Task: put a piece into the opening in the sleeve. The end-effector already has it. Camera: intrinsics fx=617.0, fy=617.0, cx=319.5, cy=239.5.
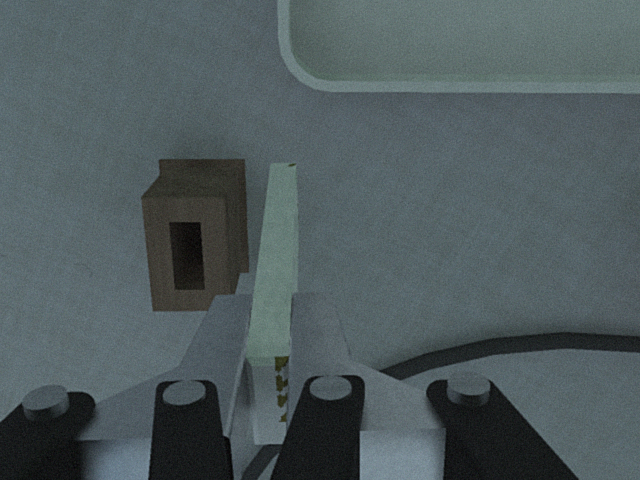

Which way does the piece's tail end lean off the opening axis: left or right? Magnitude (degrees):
right, 2.7 degrees

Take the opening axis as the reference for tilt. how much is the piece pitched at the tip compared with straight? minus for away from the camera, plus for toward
+7.9°

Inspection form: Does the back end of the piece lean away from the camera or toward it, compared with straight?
The back end leans 7.9° away from the camera.

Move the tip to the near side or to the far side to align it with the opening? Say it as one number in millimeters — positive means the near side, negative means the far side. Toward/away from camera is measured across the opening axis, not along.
-23.4

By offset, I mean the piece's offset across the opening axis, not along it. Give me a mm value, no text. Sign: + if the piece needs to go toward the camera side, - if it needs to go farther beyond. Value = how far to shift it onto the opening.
-23.4

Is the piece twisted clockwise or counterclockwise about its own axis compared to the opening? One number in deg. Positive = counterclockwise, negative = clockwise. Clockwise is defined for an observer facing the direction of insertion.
1.8

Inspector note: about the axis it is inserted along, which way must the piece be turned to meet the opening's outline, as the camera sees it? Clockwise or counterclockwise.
clockwise
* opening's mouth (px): [187, 256]
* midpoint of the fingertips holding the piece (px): [275, 323]
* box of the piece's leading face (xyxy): [274, 164, 295, 221]
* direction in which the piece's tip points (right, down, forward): [-0.02, -0.49, 0.87]
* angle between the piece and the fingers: 8.4 degrees
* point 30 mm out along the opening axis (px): [160, 314]
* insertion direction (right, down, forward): [-0.02, -0.36, 0.93]
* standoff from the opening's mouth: 1.2 mm
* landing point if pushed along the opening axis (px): [285, 192]
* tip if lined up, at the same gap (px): [186, 258]
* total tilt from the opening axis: 8.3 degrees
